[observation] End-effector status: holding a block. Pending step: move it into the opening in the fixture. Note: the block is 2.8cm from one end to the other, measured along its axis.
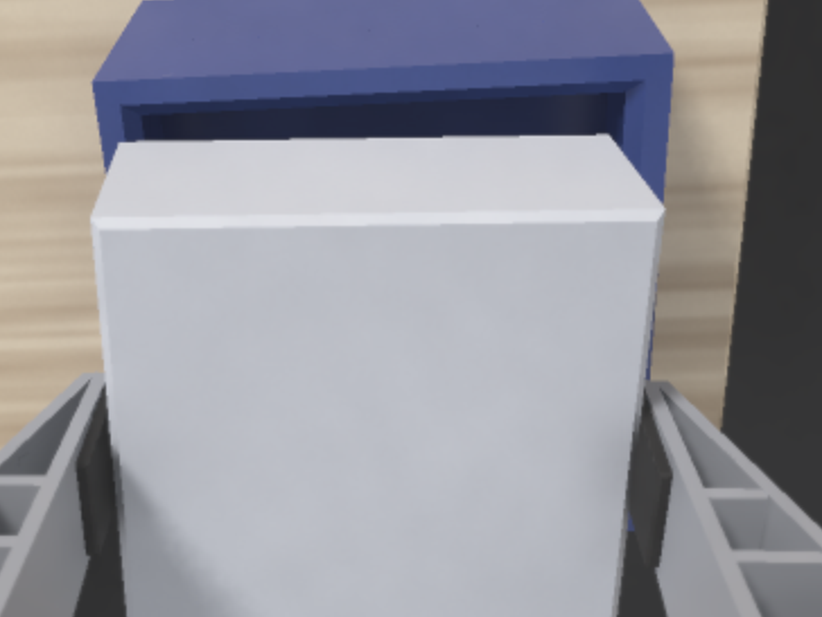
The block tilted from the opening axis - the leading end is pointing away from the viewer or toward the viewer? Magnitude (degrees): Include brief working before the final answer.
Leading end at [362, 355]
20 mm back along its center line: [371, 430]
If it were straight, that would be at [360, 439]
The difference has a component of 8.1 px toward the viewer
At about 7.26 px/mm, that's 8.1 / 7.26 = 1.1 mm
Its tail end leans asin(1.1 / 20) = 3° that way, so its leading end points away from the viewer
=> away, 3°
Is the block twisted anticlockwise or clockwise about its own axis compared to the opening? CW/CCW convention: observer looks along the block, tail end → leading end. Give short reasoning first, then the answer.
Across its leading end, its midline runs from [144, 359] to [579, 352]
Matched to the opening, that would run from [145, 369] to [579, 341]
So it's rolled about 3° clockwise
=> clockwise
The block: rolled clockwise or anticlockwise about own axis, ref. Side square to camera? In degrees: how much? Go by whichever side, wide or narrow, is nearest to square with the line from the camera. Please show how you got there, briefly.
Across its leading end, its midline runs from [144, 359] to [579, 352]
Square to the camera, that would run from [147, 381] to [579, 329]
So it's rolled about 7° clockwise
=> clockwise, 7°
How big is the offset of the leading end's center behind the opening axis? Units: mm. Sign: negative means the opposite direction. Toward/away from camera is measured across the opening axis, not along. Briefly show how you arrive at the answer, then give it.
Leading end at [362, 355], opening at [388, 325]
Gap along the axis ≈ 6.4 mm
Pushed straight in, it lands at [363, 332]
Its miss has a component of 6.8 px away from the viewer
Scale that way ≈ 6.63 px/mm
Offset = 6.8 / 6.63 = 1.0 mm
=> 1.0
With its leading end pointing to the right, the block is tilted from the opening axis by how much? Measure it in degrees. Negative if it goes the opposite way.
-4
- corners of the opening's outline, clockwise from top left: [138, 120], [628, 97], [604, 503], [191, 513]
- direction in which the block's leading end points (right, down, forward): [-0.02, -0.46, 0.89]
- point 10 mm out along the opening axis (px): [388, 362]
